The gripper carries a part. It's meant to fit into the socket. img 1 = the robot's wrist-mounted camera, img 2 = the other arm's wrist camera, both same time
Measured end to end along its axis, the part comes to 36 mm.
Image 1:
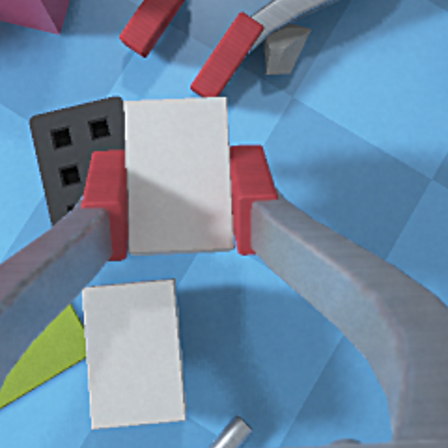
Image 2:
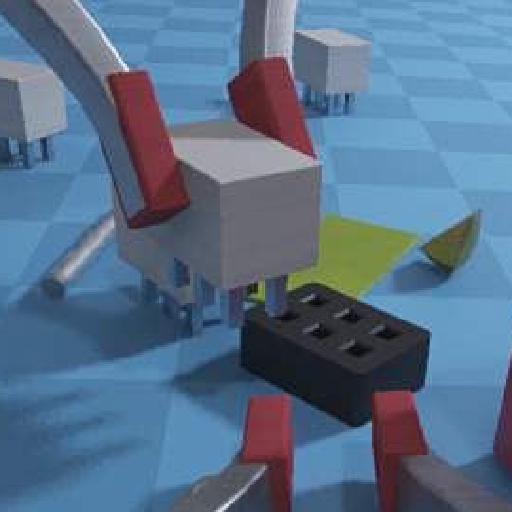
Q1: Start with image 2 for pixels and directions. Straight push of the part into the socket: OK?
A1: No. Roll the part 11.3° anticlockwise, as seen from its tail end. Move the part 27.0 mm to the right and 9.0 mm away from the viewer. Then slide it straight in.

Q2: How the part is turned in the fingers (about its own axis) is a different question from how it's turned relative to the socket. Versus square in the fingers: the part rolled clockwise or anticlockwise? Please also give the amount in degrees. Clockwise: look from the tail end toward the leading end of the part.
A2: 0.0°
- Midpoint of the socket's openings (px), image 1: [89, 170]
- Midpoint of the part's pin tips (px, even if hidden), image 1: [179, 190]
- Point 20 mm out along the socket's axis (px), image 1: [80, 161]
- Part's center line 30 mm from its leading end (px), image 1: [178, 177]
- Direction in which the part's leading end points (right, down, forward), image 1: [0.00, 0.14, 0.99]
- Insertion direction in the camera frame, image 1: [0.00, 0.13, 0.99]
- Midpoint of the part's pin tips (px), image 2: [226, 297]
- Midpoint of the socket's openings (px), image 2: [335, 323]
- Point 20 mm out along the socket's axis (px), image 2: [340, 250]
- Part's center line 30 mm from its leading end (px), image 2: [224, 173]
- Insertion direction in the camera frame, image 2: [-0.07, 0.82, 0.56]
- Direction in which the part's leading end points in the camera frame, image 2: [-0.07, 0.82, 0.57]
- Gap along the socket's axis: 10.6 mm
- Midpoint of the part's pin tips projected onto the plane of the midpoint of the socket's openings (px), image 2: [227, 336]
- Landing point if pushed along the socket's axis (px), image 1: [179, 194]
